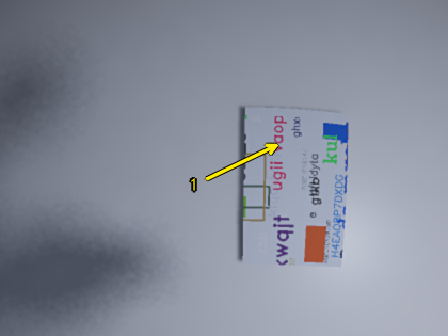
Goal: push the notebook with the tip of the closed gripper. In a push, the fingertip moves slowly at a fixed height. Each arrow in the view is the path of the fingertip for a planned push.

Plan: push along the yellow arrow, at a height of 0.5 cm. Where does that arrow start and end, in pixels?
From (207, 178) to (276, 145)

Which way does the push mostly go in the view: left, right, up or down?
right

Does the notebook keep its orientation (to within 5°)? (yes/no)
no
